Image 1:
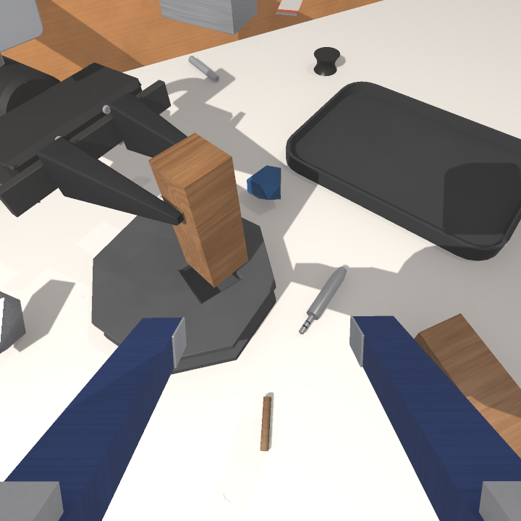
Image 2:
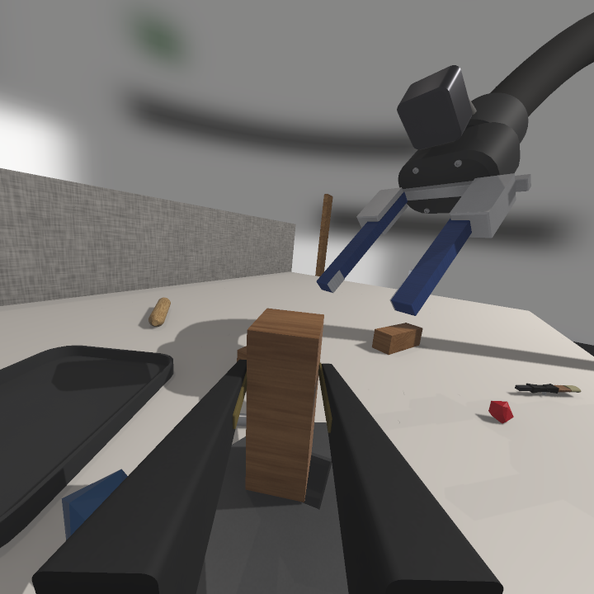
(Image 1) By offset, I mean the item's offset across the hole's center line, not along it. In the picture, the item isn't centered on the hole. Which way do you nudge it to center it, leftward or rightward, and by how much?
Leftward, 6.1 mm

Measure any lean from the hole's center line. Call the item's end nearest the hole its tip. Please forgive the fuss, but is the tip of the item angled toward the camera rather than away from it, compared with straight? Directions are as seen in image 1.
Yes

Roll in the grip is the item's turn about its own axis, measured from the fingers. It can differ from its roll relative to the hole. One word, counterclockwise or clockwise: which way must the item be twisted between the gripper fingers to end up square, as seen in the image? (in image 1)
counterclockwise

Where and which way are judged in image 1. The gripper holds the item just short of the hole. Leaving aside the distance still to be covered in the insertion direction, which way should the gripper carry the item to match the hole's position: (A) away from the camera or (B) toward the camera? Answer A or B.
B

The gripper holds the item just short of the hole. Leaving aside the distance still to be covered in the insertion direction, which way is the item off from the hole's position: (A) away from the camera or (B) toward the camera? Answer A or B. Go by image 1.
A

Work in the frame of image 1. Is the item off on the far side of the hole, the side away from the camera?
Yes

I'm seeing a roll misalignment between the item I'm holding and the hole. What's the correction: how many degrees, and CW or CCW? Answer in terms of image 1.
9° CW

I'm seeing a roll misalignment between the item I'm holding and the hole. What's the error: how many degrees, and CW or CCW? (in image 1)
9° CCW
